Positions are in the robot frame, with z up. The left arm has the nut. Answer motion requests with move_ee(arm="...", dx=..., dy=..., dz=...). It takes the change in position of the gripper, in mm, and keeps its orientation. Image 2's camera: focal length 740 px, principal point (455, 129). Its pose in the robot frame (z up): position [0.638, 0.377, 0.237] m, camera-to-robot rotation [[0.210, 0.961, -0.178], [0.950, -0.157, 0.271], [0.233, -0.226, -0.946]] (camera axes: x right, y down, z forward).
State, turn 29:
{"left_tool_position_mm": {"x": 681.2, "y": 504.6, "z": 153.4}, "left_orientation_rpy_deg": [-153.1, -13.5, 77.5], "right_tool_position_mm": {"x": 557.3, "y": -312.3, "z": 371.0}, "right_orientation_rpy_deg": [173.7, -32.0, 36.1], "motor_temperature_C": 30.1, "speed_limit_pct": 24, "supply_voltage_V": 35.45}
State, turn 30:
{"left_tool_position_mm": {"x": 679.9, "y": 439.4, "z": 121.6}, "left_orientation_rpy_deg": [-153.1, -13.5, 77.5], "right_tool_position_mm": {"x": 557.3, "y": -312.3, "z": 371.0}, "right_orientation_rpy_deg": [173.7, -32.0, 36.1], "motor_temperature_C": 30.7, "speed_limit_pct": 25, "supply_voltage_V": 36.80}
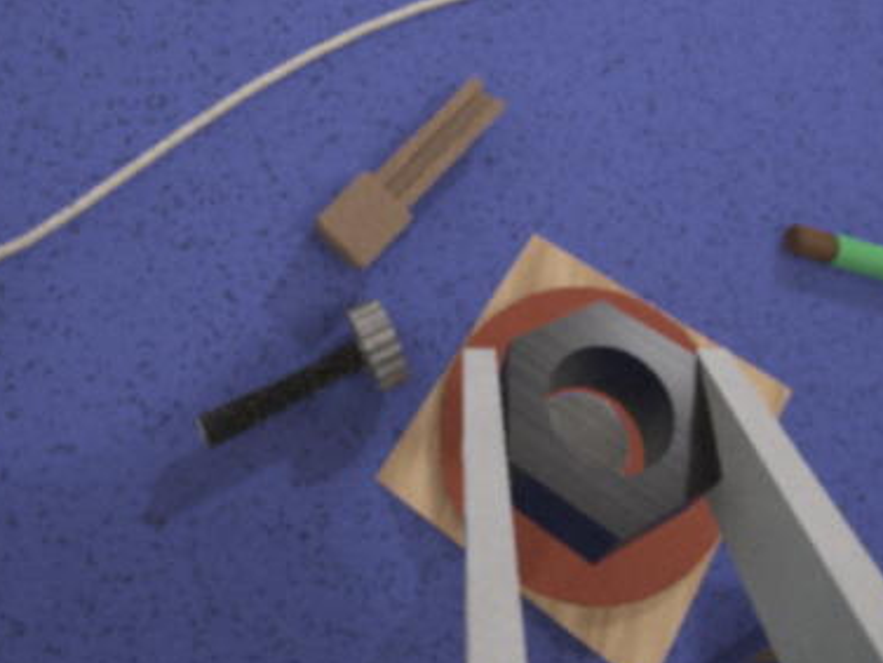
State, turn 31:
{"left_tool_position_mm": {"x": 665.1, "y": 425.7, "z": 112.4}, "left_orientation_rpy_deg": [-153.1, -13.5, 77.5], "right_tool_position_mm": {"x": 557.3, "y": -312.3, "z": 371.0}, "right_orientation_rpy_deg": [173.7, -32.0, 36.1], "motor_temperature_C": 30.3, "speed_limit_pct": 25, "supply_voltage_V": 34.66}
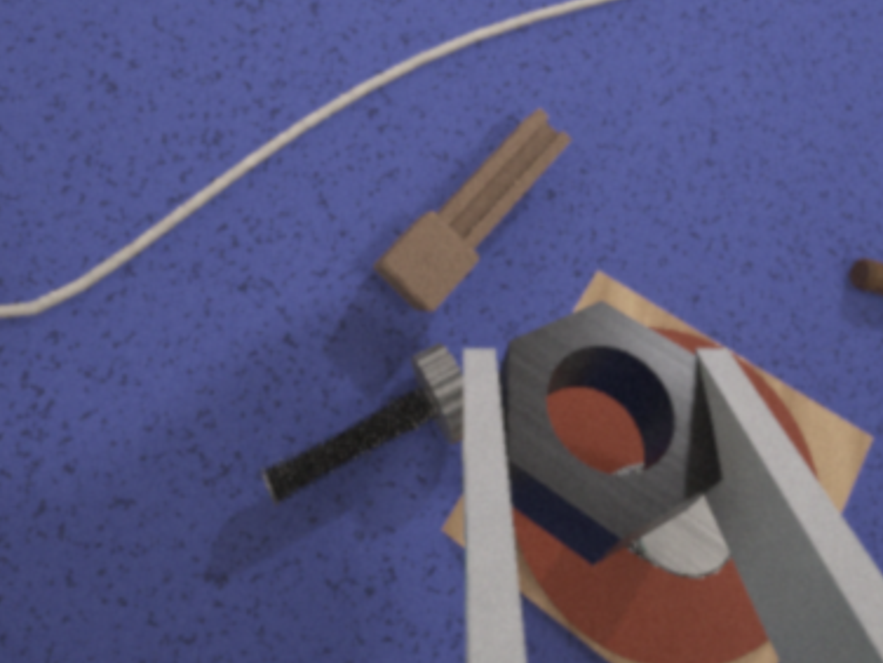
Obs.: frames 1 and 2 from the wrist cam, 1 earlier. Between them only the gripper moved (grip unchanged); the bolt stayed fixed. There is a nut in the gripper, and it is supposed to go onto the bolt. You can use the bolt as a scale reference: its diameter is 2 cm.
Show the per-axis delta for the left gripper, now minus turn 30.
{"x": -14.8, "y": -13.7, "z": -9.2}
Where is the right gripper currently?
{"x": 557.3, "y": -312.3, "z": 371.0}
